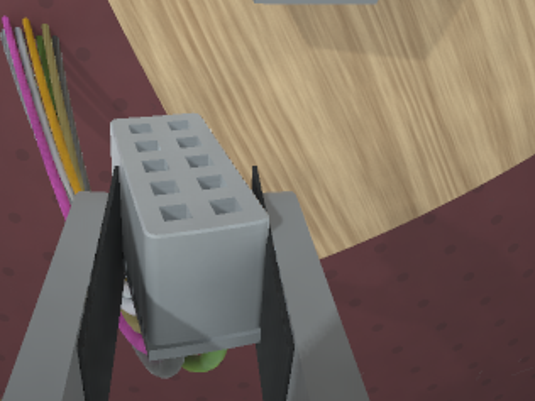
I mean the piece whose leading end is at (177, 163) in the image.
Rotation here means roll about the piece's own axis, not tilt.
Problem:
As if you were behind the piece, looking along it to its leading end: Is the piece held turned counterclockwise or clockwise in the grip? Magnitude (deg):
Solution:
13.4° clockwise
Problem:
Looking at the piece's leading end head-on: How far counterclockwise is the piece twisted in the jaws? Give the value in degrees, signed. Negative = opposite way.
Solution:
+13.4
